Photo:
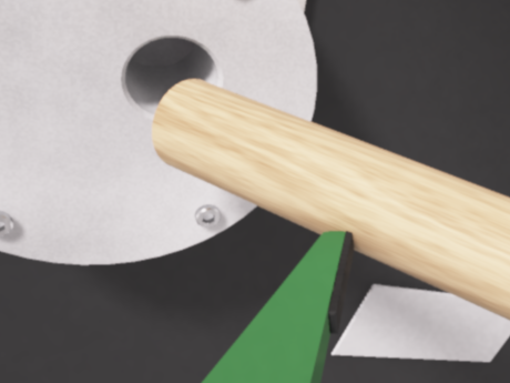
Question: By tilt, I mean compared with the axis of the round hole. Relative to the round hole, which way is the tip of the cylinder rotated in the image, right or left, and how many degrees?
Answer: Left, 34 degrees
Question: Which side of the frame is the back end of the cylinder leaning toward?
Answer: Right
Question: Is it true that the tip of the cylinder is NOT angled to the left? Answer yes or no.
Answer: no
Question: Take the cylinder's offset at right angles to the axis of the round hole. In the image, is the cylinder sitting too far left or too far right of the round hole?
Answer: Left
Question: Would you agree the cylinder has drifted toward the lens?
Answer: No
